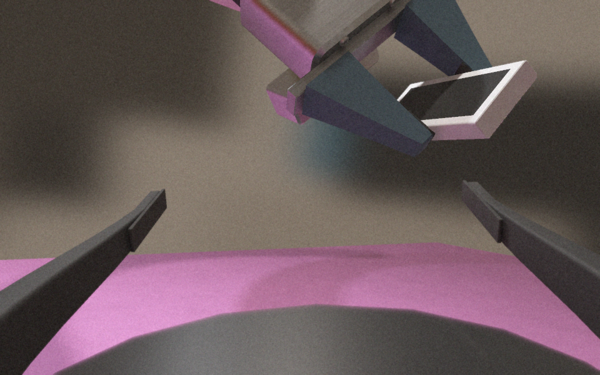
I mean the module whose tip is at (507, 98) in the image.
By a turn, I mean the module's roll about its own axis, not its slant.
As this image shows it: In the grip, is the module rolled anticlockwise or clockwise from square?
anticlockwise
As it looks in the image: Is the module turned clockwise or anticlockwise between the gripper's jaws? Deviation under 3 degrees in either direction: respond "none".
anticlockwise
